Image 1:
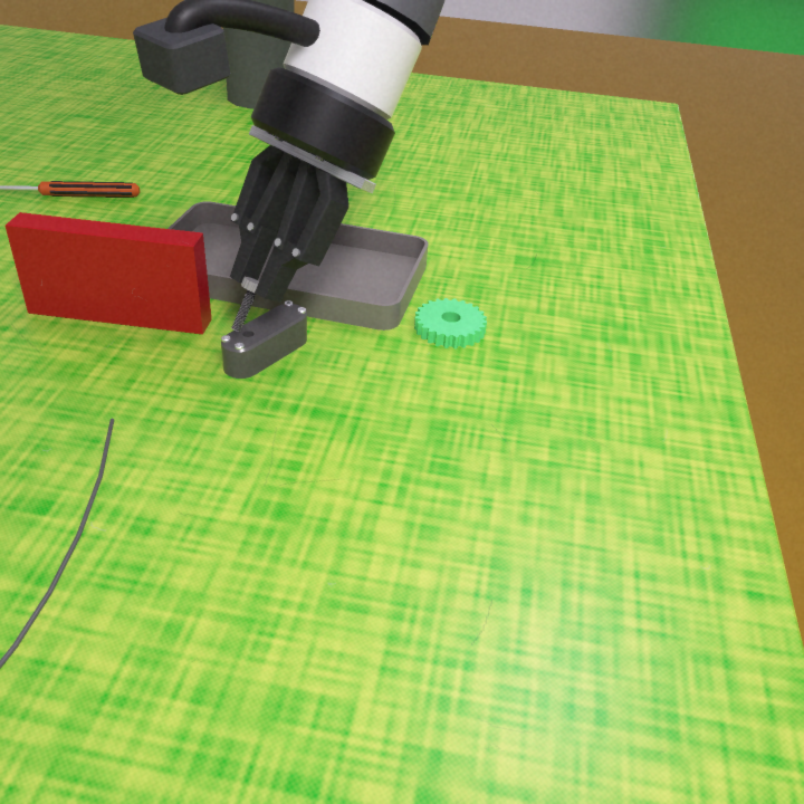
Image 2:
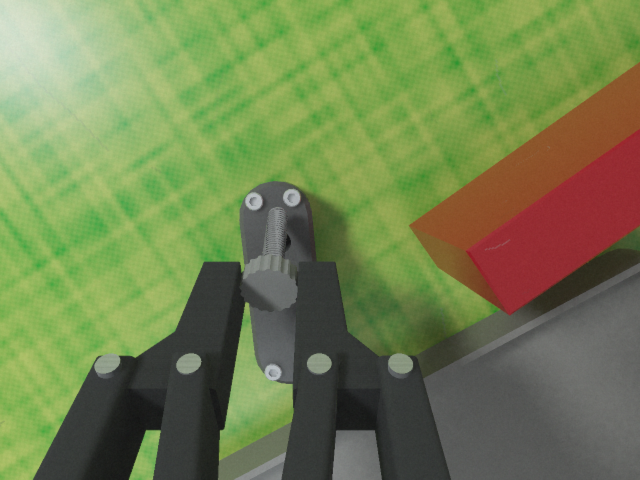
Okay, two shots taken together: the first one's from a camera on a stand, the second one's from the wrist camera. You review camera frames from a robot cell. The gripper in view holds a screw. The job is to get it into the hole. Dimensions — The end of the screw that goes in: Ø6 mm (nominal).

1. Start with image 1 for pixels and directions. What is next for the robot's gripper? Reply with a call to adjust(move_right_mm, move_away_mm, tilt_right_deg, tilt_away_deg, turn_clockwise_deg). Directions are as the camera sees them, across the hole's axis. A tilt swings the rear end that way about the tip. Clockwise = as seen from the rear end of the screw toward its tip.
adjust(7.2, 5.2, -26, -19, 0)
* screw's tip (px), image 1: [235, 329]
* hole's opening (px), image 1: [248, 333]
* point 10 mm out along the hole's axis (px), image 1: [247, 319]
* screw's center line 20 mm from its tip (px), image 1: [248, 299]
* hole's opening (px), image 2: [279, 242]
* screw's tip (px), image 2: [278, 214]
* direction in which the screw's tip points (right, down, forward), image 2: [0.00, -0.62, 0.78]
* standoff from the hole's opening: 7 mm
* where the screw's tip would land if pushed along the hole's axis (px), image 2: [279, 213]
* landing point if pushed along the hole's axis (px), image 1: [236, 339]

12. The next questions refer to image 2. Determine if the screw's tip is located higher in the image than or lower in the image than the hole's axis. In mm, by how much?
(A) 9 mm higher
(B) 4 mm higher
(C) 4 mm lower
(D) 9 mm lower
A

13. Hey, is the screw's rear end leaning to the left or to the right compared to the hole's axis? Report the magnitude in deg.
1° left
